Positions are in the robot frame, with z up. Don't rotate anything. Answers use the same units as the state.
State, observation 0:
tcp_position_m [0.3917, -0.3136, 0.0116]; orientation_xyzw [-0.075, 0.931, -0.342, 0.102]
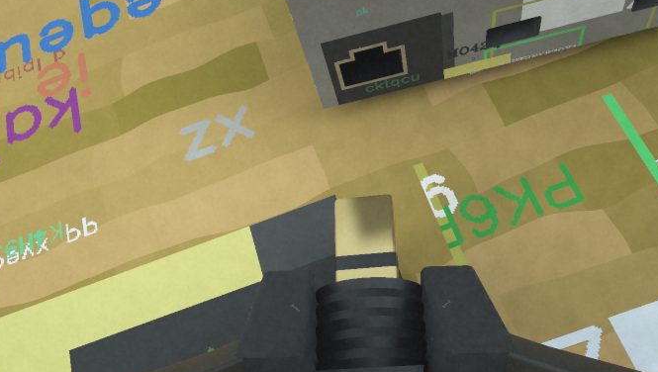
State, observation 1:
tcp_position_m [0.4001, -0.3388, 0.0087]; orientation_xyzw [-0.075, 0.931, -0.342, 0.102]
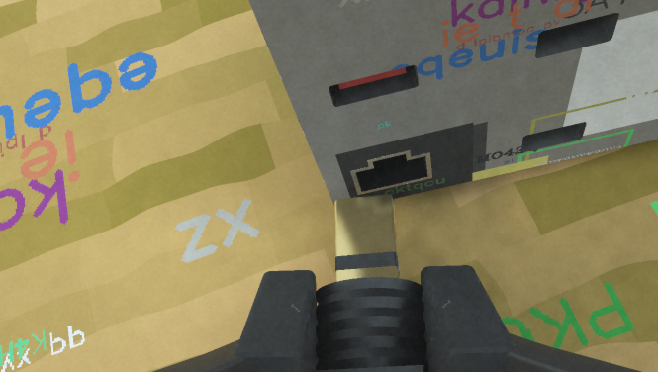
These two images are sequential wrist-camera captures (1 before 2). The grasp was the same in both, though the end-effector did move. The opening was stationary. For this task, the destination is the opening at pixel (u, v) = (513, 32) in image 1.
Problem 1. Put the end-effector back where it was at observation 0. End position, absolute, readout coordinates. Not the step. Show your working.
Now at [0.4001, -0.3388, 0.0087]
Move by [-0.0084, 0.0252, 0.0029]
x: 0.4001 - 0.0084 = 0.3917
y: -0.3388 + 0.0252 = -0.3136
z: 0.0087 + 0.0029 = 0.0116
Final answer: [0.3917, -0.3136, 0.0116]

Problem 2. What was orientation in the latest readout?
[-0.075, 0.931, -0.342, 0.102]
